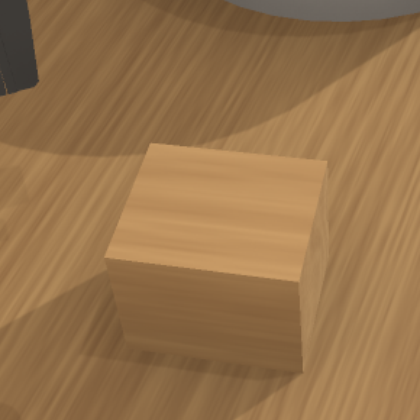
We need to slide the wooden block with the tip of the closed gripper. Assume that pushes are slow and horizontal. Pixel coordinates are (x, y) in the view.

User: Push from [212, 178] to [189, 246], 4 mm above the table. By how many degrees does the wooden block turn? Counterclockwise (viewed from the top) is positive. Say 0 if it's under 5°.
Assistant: 21
